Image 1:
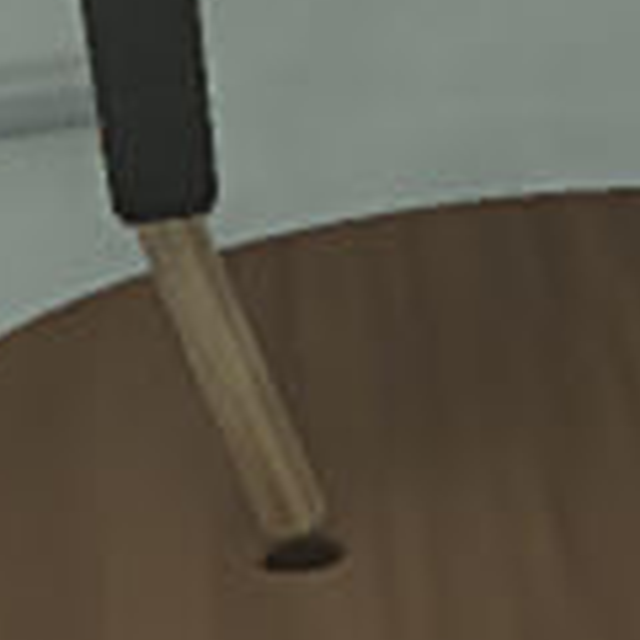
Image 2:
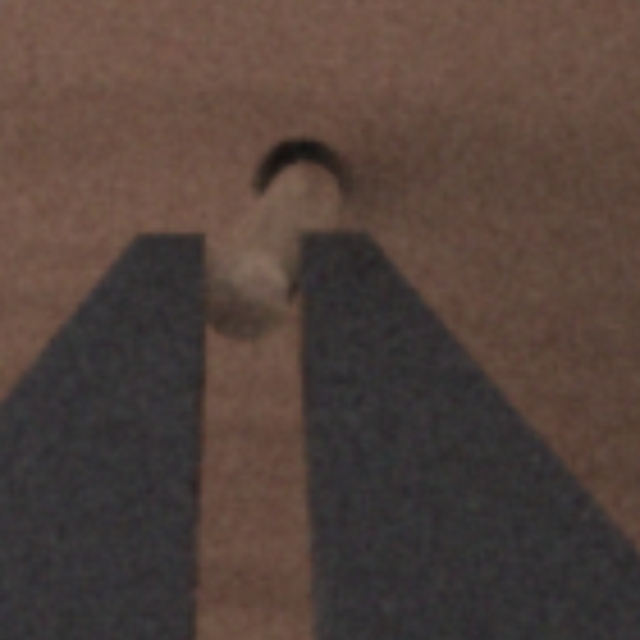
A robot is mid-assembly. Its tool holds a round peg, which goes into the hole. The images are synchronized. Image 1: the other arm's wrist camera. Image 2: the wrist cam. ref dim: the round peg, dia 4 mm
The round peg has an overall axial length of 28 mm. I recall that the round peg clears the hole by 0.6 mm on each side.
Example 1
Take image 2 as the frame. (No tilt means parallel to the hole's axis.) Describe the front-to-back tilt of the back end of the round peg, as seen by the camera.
Leaning toward the camera

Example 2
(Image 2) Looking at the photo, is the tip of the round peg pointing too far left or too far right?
It's pointing too far right.

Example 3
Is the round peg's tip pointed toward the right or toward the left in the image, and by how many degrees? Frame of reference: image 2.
Toward the right, 6.2°
